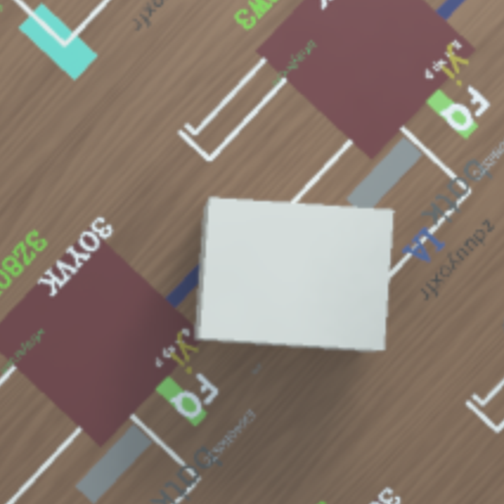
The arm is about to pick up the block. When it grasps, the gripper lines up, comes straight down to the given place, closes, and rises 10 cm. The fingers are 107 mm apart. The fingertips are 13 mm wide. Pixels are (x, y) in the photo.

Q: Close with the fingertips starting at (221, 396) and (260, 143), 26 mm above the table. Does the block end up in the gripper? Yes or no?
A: Yes
